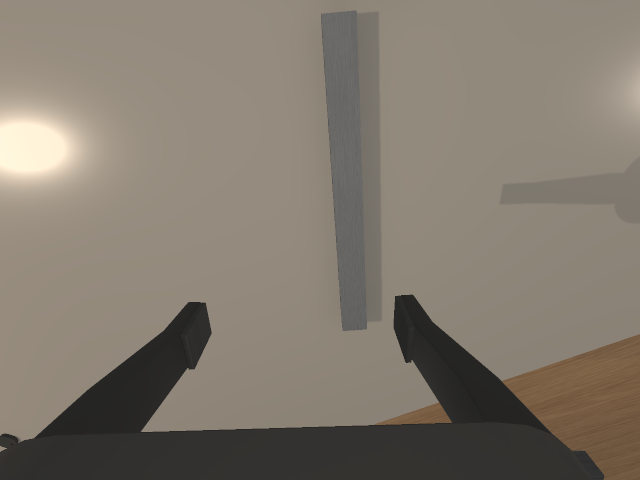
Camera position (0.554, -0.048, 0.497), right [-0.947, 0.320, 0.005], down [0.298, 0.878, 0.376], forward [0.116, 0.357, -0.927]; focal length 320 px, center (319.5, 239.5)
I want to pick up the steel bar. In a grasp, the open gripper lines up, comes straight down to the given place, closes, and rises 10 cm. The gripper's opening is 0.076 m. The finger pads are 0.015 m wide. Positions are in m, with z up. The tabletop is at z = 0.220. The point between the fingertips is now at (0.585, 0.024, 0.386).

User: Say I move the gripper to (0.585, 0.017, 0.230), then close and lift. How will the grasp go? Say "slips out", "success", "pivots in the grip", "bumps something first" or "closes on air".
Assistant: bumps something first

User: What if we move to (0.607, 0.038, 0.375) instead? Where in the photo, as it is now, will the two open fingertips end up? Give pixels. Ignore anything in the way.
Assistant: (188, 339) and (350, 334)

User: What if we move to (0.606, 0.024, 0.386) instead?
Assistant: (165, 330) and (346, 324)

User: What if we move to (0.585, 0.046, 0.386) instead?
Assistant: (231, 357) and (406, 352)

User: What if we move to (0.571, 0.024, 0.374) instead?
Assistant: (247, 292) and (419, 286)
